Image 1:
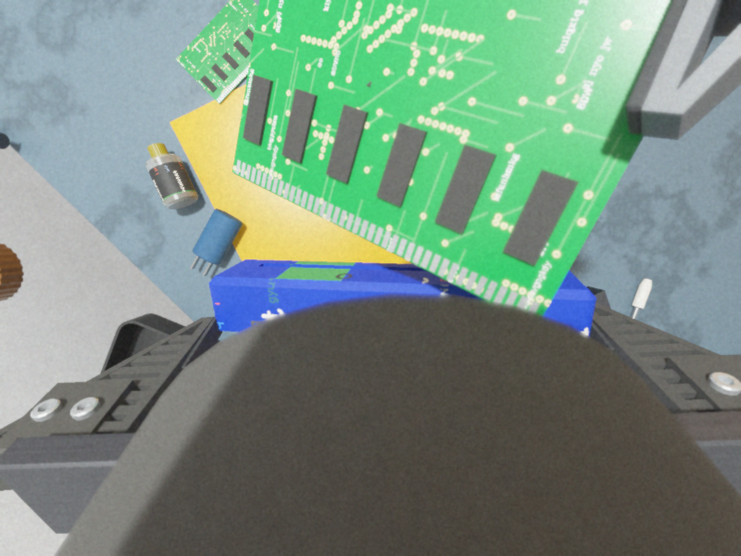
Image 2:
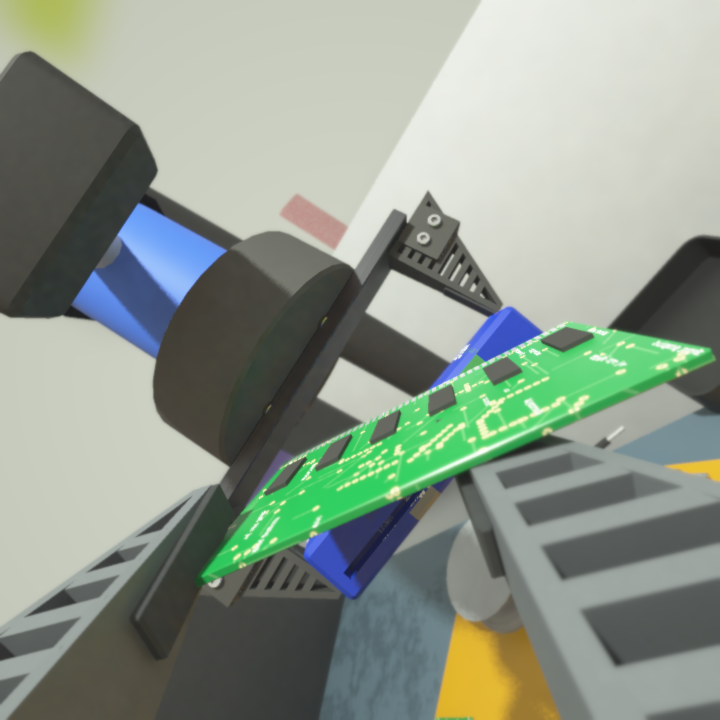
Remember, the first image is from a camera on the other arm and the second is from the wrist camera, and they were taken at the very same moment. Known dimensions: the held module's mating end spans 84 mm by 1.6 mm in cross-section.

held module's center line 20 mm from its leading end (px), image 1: [383, 144]
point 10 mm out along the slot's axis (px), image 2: [448, 466]
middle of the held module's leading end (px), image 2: [415, 400]

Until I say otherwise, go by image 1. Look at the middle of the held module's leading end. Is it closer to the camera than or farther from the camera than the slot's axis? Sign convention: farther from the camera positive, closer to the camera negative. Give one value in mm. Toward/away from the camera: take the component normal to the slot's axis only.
-17.5

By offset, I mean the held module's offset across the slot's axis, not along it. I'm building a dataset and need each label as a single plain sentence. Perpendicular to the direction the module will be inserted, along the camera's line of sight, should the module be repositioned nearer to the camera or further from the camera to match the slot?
It should be repositioned further from the camera.

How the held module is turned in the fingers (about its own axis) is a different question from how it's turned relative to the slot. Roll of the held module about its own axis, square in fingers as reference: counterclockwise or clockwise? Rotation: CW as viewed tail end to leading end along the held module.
counterclockwise
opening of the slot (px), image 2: [439, 460]

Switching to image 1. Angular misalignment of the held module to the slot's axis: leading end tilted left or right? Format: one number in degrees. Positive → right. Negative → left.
-19.3
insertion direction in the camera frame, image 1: [0.03, 0.95, 0.32]
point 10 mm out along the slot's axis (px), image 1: [399, 234]

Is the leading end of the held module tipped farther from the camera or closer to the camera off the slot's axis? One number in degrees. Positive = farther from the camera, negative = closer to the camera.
3.5

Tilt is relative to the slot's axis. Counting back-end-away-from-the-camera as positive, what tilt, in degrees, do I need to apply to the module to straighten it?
3.5 degrees
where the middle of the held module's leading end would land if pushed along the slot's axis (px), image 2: [407, 400]

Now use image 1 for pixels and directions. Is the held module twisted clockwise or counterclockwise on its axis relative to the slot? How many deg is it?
20.9 degrees clockwise

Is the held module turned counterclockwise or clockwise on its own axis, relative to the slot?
clockwise
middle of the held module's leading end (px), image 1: [355, 234]
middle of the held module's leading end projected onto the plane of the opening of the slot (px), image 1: [358, 292]
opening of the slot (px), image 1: [399, 268]
